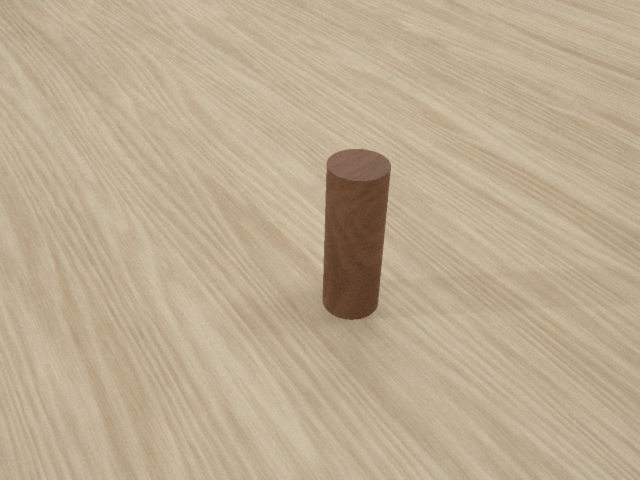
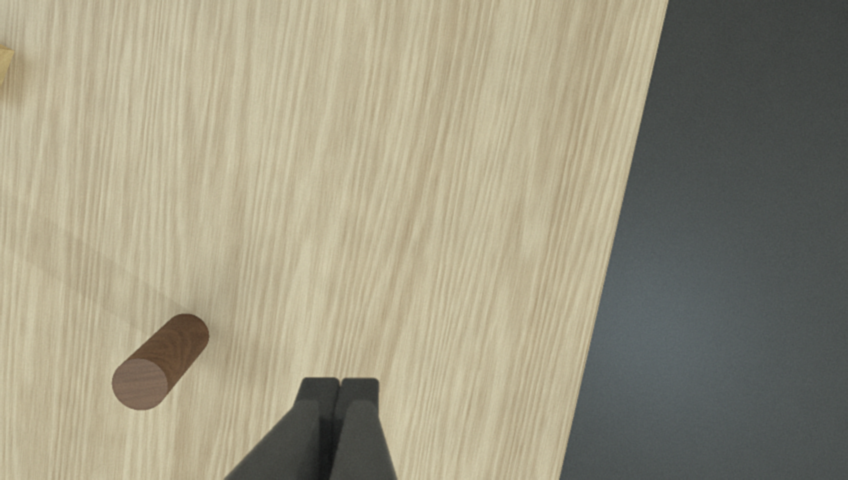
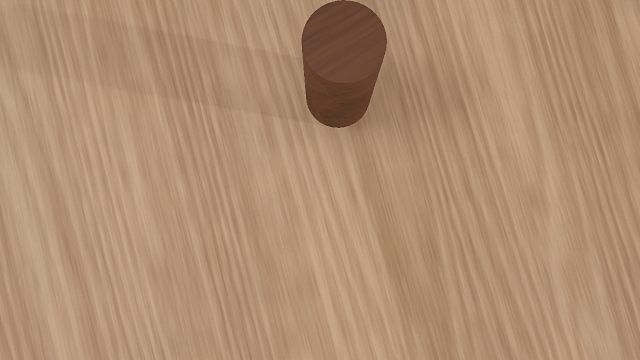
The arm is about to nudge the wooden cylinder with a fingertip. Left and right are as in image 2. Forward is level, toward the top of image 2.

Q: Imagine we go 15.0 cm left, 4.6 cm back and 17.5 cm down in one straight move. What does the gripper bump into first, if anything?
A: Nothing
